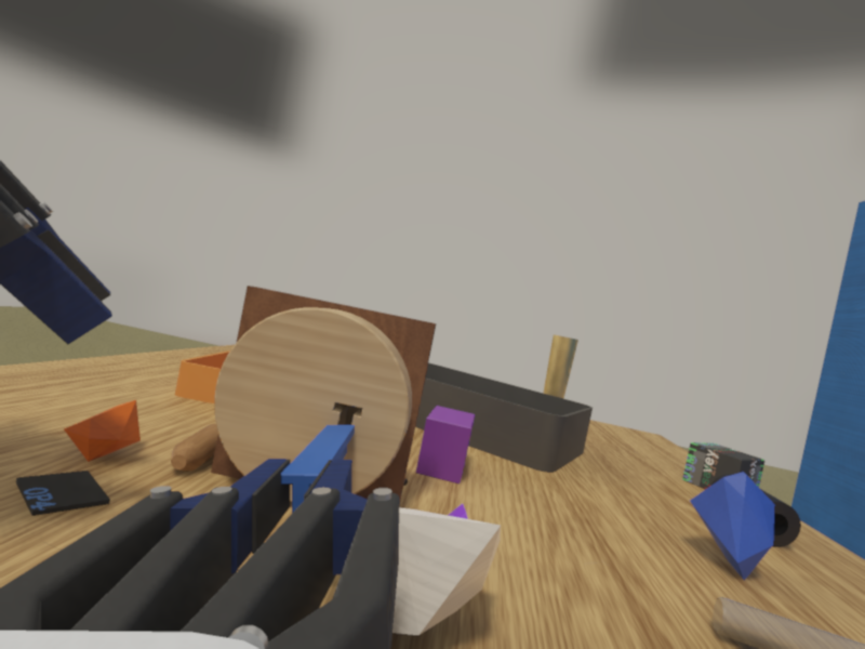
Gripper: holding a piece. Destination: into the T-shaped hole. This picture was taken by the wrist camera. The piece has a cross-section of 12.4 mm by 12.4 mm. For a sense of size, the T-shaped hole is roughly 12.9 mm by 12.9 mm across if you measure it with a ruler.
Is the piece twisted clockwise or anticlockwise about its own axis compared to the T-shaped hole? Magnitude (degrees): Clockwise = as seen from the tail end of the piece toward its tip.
anticlockwise, 10.8 degrees
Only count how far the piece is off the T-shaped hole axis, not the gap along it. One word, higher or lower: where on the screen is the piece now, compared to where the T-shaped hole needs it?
lower
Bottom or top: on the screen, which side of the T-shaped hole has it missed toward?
bottom
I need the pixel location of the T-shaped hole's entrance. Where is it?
(345, 419)
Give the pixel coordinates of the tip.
(341, 438)
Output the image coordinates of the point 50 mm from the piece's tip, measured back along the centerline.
(315, 473)
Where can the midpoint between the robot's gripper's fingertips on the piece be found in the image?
(309, 483)
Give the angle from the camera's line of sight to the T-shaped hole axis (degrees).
17.4 degrees
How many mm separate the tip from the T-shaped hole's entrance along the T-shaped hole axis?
0.6 mm
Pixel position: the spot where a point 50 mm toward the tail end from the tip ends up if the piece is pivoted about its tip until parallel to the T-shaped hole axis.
(306, 475)
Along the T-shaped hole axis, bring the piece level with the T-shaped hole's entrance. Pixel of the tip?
(341, 438)
